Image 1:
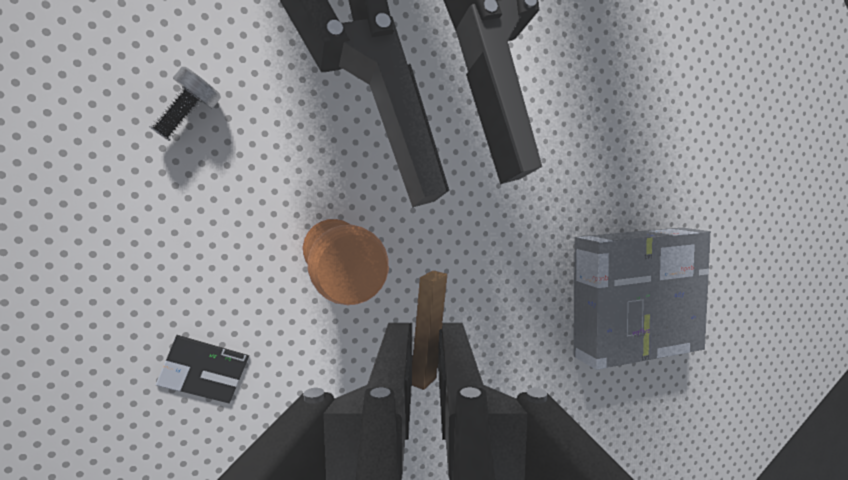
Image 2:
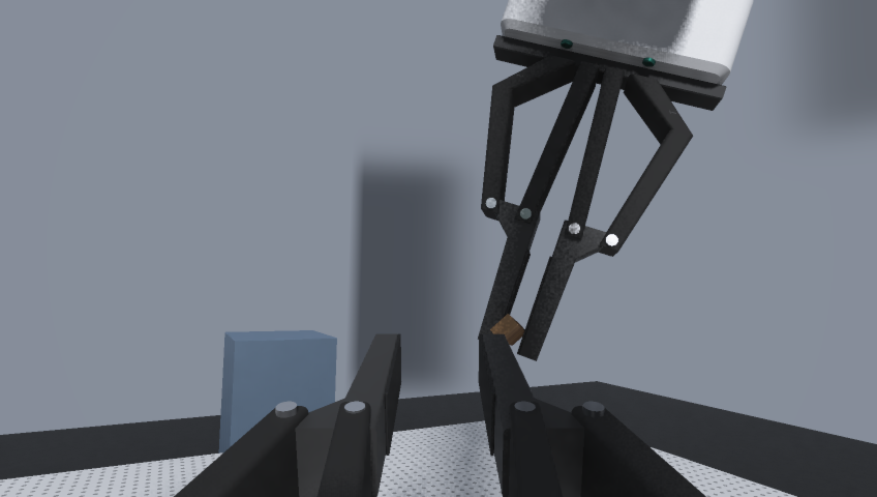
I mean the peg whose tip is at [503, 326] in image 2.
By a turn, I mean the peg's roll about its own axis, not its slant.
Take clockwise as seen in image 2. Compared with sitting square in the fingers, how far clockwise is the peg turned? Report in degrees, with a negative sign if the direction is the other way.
+29

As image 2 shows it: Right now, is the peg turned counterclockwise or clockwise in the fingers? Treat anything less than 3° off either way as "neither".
clockwise

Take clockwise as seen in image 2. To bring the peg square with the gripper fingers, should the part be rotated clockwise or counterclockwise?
counterclockwise

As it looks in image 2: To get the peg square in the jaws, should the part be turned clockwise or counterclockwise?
counterclockwise
